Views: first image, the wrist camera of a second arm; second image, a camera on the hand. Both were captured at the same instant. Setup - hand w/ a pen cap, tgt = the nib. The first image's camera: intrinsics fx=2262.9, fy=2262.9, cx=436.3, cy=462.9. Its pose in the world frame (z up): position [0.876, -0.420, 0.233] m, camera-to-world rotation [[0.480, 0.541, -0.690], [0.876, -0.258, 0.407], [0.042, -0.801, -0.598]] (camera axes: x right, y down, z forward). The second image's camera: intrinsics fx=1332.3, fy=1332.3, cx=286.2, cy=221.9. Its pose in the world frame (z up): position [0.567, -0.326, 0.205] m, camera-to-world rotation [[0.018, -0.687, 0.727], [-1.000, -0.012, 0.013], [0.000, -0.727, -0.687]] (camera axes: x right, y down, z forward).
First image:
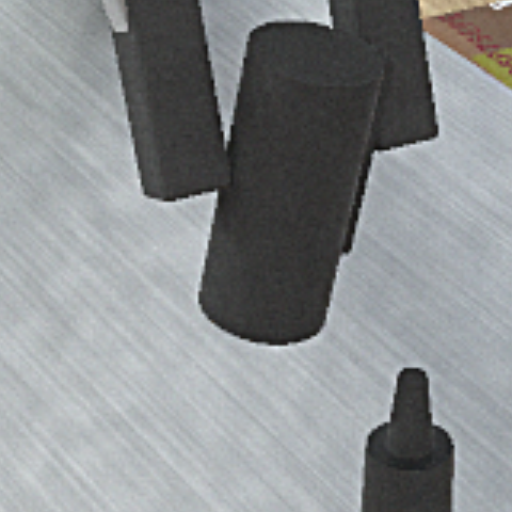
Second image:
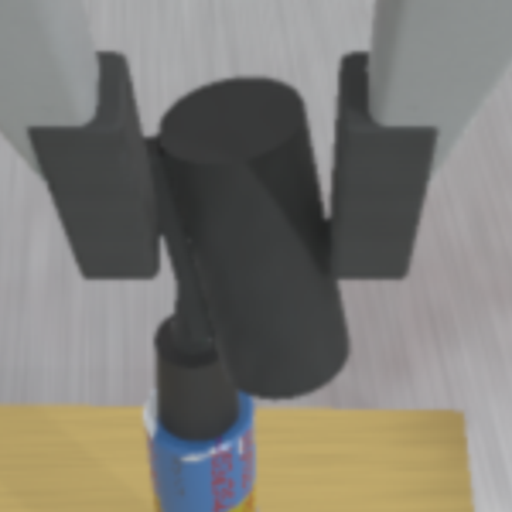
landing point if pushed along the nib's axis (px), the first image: (261, 337)
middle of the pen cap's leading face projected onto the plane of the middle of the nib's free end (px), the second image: (286, 375)
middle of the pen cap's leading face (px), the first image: (261, 309)
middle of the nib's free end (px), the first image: (412, 375)
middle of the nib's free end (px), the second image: (190, 285)

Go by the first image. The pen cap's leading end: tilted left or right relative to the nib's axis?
left

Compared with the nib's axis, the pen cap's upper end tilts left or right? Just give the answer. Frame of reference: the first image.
right
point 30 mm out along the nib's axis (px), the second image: (176, 100)
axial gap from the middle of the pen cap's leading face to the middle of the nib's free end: 4.0 mm
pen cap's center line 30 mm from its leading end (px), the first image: (309, 85)
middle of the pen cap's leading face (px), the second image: (286, 353)

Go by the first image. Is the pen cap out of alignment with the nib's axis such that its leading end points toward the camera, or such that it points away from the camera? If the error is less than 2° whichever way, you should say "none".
none
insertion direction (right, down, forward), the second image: [0.00, 0.73, 0.69]

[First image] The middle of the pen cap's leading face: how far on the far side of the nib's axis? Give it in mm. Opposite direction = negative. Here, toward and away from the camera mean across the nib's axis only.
7.4

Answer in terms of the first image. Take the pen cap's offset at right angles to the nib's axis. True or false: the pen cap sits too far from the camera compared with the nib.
True
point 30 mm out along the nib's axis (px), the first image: (422, 150)

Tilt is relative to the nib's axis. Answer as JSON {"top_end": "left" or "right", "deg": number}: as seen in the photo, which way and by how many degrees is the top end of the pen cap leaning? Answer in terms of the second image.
{"top_end": "left", "deg": 9}

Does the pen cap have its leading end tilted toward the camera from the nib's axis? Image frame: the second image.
yes
